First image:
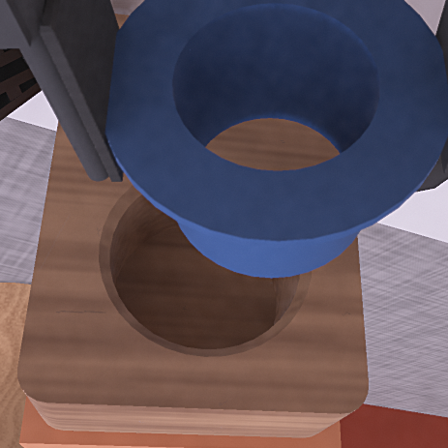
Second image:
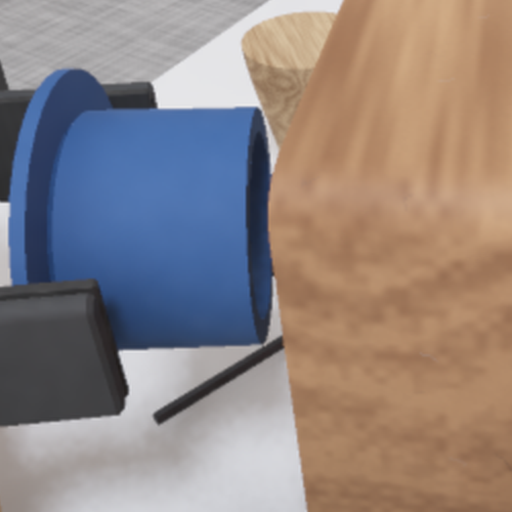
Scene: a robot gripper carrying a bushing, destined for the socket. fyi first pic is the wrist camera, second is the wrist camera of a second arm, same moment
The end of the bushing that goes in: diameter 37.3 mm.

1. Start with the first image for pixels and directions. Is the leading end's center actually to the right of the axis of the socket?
Yes

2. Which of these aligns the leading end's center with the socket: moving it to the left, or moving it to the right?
Left

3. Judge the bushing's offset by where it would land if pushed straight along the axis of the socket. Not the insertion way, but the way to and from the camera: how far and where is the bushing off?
10 mm too far from the camera

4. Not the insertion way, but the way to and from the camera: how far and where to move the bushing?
10 mm closer to the camera

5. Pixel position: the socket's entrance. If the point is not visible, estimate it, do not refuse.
[208, 252]

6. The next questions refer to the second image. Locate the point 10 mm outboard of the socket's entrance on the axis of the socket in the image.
[274, 226]

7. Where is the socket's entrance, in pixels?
[343, 230]

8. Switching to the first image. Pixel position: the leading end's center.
[270, 184]

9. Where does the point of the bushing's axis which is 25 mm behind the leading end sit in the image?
[275, 99]

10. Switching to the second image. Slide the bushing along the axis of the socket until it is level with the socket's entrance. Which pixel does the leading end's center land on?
[357, 230]

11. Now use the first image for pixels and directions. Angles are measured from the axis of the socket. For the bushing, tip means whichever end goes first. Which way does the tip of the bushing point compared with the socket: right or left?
Right

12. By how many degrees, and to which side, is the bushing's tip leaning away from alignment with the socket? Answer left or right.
9 degrees, right

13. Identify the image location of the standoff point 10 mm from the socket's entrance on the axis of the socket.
[214, 230]

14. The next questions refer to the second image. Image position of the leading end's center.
[262, 224]

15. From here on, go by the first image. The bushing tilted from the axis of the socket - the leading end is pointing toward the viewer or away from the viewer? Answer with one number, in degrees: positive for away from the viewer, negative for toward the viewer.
4

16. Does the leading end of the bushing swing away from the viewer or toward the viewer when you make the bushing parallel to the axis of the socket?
Toward

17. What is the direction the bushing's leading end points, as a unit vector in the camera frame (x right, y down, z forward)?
[0.00, 0.40, 0.92]

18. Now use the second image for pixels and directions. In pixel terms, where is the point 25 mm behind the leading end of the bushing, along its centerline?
[101, 229]

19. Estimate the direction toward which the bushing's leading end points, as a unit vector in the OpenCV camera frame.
[1.00, -0.03, 0.06]

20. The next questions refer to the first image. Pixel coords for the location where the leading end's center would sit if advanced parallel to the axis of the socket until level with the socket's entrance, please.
[256, 222]
